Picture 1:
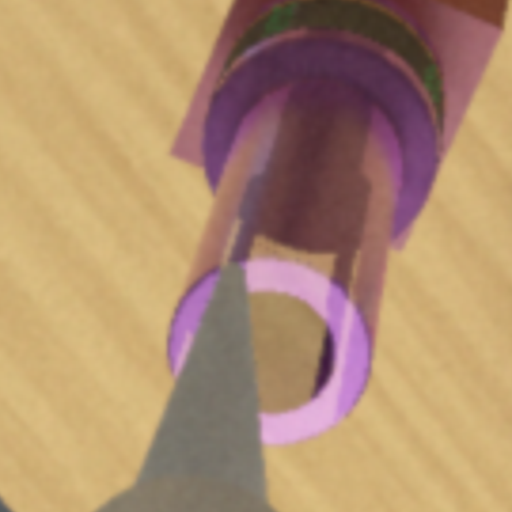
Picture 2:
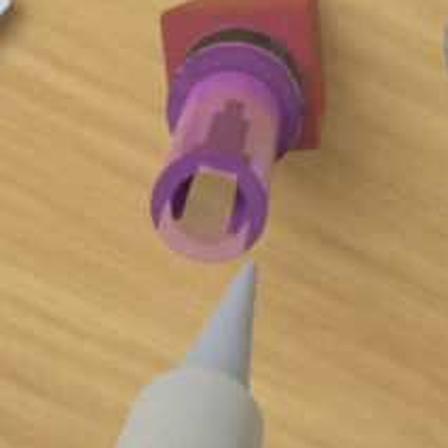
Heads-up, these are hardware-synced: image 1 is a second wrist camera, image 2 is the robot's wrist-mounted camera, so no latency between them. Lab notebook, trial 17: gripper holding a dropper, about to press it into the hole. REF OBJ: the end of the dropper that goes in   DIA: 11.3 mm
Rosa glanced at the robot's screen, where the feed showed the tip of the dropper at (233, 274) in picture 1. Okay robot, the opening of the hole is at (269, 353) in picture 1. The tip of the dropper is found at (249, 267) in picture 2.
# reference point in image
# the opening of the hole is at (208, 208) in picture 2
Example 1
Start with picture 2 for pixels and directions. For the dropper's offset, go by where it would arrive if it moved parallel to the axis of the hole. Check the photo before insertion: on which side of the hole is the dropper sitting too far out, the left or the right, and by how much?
The right, 7.9 mm
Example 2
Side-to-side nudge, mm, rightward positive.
-7.9 mm
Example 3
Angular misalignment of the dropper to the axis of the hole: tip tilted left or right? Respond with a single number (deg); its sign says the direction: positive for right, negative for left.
+3
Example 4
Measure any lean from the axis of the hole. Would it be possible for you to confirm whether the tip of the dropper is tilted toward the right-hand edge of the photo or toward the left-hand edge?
It is tilted toward the right-hand edge.
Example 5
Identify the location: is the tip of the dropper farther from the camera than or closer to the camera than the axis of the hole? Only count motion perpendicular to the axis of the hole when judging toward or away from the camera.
Farther
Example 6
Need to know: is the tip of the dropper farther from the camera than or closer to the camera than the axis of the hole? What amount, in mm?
Farther, 5.8 mm
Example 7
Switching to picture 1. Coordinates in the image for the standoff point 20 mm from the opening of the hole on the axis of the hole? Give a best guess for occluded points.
(246, 445)
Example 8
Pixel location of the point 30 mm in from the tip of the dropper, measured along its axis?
(211, 427)
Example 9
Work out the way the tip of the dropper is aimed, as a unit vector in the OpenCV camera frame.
[-0.04, -0.41, 0.91]
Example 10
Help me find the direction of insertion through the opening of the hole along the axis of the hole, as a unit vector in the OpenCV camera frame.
[0.01, -0.38, 0.92]
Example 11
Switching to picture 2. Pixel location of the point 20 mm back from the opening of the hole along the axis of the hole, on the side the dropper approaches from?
(197, 253)
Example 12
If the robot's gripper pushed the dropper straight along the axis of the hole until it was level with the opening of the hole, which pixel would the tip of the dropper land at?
(252, 253)
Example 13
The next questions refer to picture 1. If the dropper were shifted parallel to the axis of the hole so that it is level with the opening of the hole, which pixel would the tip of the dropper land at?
(240, 249)
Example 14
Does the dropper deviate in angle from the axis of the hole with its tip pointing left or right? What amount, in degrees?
Left, 3°
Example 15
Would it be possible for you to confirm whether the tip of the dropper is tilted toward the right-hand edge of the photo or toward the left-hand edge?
It is tilted toward the left-hand edge.
